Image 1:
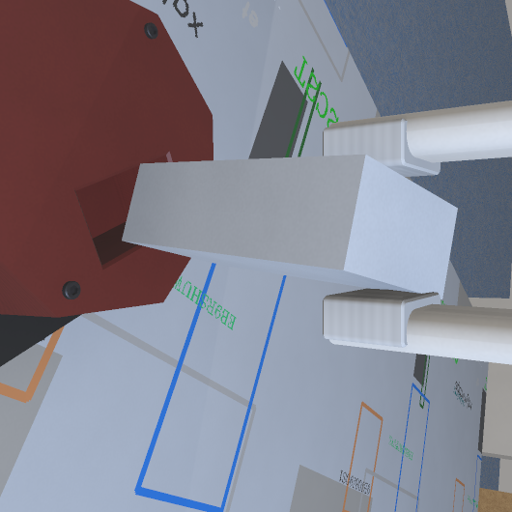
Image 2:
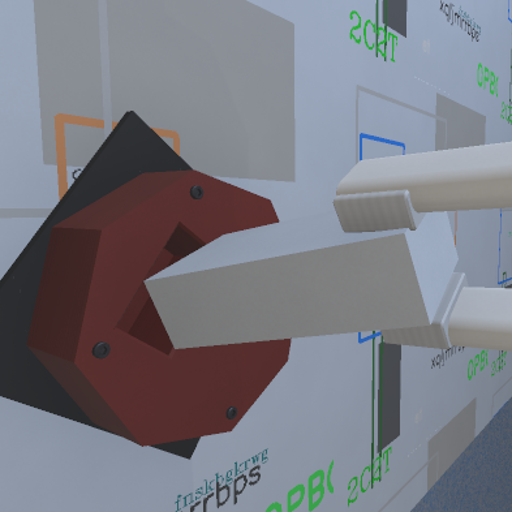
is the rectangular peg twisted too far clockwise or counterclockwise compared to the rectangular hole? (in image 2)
clockwise
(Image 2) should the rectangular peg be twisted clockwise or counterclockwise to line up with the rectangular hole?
counterclockwise
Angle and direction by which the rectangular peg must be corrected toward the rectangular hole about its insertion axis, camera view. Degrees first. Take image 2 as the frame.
35° counterclockwise
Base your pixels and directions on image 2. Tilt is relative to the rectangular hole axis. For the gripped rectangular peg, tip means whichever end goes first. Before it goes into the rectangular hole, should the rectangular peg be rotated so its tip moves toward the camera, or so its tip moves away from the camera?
It should be rotated so its tip moves away from the camera.
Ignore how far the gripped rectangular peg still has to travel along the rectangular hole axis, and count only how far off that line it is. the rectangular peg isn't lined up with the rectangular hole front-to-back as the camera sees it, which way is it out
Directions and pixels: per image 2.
forward, toward the camera
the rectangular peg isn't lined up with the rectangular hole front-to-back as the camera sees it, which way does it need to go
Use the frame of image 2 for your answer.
back, away from the camera
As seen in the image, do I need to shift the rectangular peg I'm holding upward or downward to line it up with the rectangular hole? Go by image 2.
downward
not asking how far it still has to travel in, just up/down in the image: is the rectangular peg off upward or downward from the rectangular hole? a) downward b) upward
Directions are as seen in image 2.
b
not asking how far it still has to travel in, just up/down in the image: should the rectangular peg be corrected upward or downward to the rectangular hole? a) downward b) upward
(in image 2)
a
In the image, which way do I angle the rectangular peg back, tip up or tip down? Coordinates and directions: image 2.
Tip up
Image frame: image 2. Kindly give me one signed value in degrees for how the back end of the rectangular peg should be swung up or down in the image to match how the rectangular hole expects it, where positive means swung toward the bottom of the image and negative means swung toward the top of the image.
+14°
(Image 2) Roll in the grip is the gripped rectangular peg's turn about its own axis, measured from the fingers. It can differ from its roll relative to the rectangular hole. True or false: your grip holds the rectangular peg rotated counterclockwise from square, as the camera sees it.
False
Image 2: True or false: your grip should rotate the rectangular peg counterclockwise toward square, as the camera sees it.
True
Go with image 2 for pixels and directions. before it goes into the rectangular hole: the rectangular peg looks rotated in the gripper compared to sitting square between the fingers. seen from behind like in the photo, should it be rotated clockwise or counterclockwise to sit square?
counterclockwise
